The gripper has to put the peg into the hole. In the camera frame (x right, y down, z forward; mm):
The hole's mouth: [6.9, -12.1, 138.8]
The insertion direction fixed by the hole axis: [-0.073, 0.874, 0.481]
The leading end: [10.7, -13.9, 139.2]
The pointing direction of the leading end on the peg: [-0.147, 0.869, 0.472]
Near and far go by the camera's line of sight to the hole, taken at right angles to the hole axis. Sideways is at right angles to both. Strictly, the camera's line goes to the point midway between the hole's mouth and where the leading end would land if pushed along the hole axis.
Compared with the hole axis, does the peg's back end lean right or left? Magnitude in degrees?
Right, 4 degrees
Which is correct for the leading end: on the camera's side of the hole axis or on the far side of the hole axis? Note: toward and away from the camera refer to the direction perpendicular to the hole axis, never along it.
Far side
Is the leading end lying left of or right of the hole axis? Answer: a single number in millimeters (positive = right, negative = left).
3.5
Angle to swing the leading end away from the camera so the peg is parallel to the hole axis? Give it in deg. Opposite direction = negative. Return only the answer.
1
